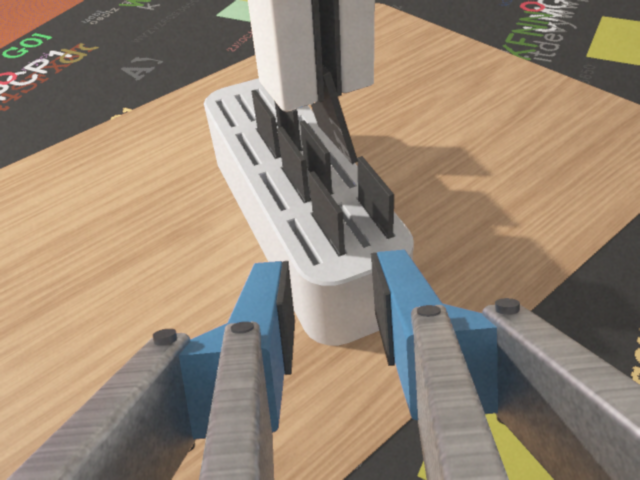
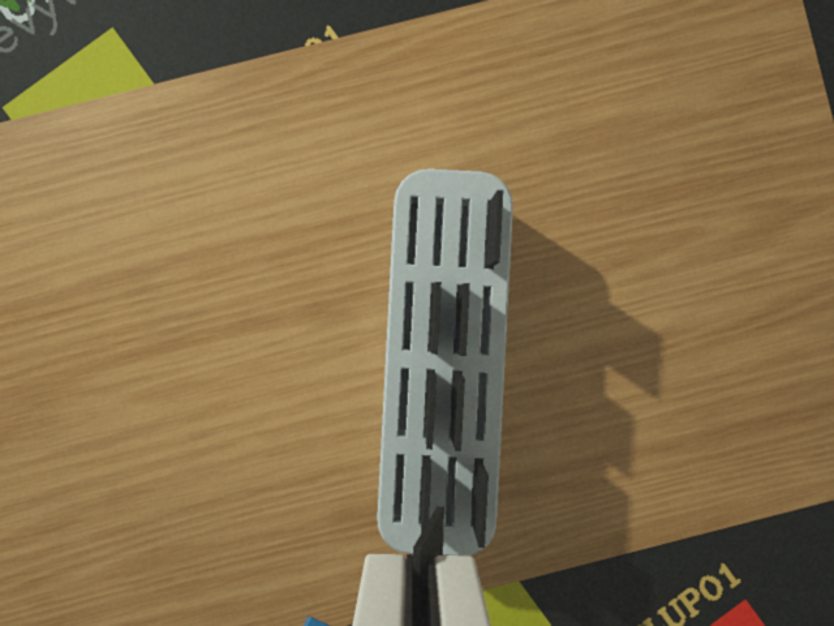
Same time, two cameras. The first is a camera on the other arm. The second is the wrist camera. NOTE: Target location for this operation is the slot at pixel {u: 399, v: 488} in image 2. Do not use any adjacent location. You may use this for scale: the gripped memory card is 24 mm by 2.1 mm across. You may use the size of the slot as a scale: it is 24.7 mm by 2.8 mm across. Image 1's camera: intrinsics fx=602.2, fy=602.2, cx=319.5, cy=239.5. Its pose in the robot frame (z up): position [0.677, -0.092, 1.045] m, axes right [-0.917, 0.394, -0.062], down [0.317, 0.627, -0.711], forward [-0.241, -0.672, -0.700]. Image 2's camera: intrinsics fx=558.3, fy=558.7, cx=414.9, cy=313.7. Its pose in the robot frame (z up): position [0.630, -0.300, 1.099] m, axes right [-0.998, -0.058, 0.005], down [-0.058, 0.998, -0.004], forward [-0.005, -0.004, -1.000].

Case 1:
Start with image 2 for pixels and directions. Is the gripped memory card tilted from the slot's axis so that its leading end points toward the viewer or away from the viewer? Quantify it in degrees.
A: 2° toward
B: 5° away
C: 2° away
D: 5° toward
C

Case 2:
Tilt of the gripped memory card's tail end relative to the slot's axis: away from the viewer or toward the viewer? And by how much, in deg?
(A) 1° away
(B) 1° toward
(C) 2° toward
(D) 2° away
C

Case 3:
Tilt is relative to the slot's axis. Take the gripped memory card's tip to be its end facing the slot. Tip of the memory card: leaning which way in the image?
Right

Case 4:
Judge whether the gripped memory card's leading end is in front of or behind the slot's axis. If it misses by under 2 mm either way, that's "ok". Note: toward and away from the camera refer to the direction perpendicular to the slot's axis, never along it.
behind

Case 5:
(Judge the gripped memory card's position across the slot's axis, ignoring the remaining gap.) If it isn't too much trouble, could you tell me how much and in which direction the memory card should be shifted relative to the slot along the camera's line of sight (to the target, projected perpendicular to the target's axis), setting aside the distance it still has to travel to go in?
5.1 mm toward the camera

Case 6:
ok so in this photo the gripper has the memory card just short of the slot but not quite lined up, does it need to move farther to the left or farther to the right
farther to the left

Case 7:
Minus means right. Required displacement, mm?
12.7 mm
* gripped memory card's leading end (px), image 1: [337, 143]
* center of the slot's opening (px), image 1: [304, 240]
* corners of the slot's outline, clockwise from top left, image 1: [287, 221], [294, 218], [321, 262], [314, 265]
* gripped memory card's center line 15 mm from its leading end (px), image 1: [324, 105]
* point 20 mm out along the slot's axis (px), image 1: [299, 198]
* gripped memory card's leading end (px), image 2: [439, 547]
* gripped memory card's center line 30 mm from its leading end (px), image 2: [417, 595]
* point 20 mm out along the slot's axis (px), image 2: [397, 507]
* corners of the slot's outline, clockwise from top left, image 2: [397, 454], [404, 455], [401, 523], [393, 522]
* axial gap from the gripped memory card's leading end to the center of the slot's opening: 40.1 mm
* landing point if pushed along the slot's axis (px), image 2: [434, 502]
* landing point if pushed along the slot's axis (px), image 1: [342, 236]

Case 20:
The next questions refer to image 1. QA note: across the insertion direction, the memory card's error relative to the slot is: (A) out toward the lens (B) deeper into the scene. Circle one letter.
B

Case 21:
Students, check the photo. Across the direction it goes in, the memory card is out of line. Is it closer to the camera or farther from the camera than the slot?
Farther
